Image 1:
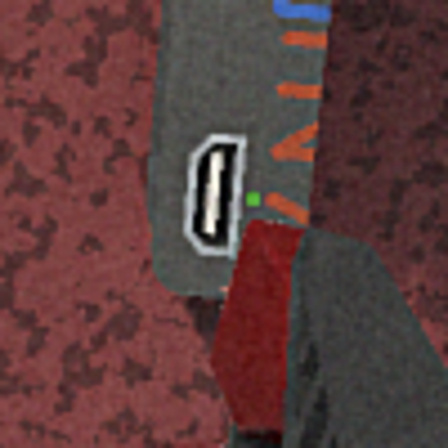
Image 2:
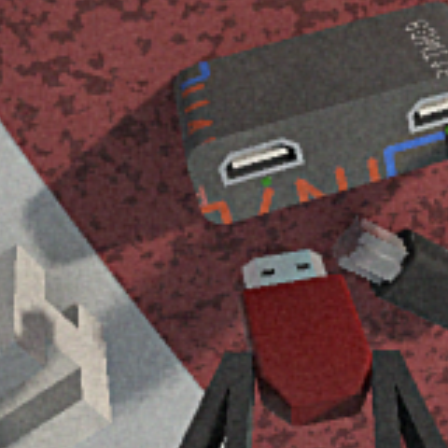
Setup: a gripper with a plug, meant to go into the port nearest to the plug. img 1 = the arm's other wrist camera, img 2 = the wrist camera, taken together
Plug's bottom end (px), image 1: (250, 275)
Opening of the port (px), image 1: (213, 195)
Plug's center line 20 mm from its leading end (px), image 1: (284, 334)
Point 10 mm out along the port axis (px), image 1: (219, 215)
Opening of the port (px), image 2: (260, 160)
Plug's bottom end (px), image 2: (281, 262)
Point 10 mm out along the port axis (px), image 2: (268, 188)
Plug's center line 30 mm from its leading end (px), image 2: (320, 393)
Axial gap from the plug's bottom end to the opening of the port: 29.3 mm
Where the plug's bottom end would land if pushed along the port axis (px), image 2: (254, 172)
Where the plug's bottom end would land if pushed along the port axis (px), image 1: (230, 208)

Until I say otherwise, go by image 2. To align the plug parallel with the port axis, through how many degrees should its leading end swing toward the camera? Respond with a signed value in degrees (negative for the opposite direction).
-5.3

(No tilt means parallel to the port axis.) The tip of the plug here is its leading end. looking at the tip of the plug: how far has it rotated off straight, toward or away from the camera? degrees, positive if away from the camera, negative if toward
-5.3°

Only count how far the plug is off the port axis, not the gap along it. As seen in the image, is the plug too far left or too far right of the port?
Too far left

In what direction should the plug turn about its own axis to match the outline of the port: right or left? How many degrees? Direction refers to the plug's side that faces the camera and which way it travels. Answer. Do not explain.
Left, 9.8 deg

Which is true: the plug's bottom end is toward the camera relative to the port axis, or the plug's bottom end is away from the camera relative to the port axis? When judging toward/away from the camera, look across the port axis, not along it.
Away

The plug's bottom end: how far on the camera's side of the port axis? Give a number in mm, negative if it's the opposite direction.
-2.4

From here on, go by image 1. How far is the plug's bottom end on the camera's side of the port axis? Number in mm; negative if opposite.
-2.4

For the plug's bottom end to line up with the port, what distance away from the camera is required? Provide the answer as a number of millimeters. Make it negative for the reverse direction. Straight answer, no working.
-2.4
